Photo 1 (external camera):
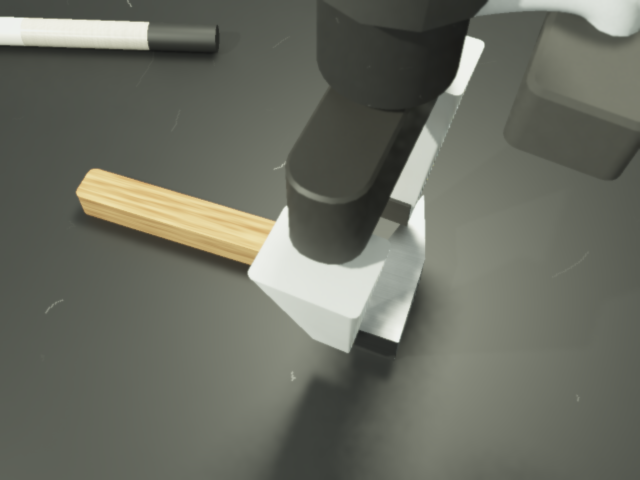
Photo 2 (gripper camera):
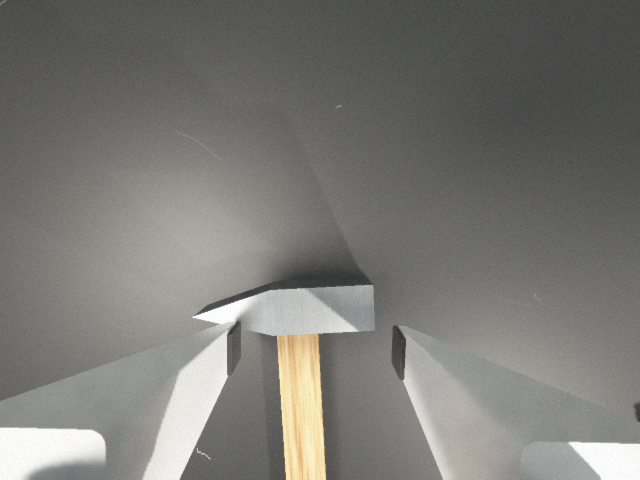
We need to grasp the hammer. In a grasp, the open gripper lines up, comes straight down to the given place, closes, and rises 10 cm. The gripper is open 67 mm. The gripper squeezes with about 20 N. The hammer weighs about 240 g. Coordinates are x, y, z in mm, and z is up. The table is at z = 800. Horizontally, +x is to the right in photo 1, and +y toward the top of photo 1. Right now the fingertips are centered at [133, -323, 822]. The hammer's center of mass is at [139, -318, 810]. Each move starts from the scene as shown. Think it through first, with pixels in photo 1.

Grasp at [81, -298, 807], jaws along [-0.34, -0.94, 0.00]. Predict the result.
Open fingertips: [229, 304] and [281, 196]
Their height above the table: 7 mm
Way in: clear.
The fingers overlap it by 8 mm from their tips.
Width at the pads: 19 mm
Once gripped, the pads press on it head-on.
Weight: about 240 g
Center of mass: [374, 279], 61 mm horizontally from the middle of where it's gripped
The pads can hold that.
Answer: It's held firmly, and lifts cleanly.

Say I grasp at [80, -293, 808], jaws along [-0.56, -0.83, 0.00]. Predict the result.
Open fingertips: [212, 287] and [293, 193]
Their height above the table: 8 mm
Way in: clear.
The fingers overlap it by 8 mm from their tips.
Width at the pads: 23 mm
Once gripped, the pads press on it head-on.
Weight: about 240 g
Center of mass: [374, 279], 63 mm horizontally from the middle of where it's gripped
The pads can hold that.
Answer: It's held firmly, and lifts cleanly.
